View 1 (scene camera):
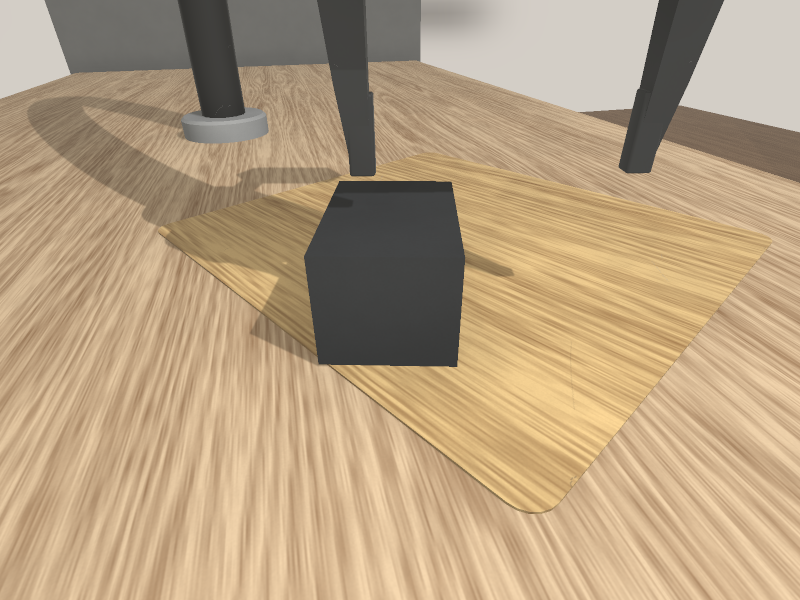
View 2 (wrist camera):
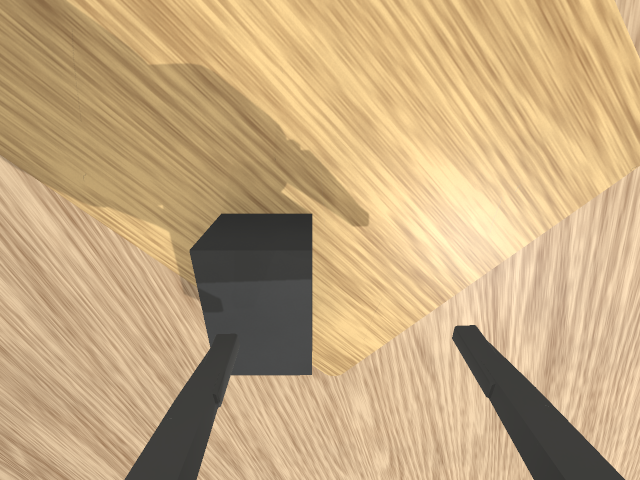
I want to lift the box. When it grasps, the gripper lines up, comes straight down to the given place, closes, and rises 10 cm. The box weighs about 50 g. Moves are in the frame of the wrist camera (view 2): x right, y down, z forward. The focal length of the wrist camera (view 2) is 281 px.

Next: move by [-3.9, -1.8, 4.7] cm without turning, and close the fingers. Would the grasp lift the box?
Yes
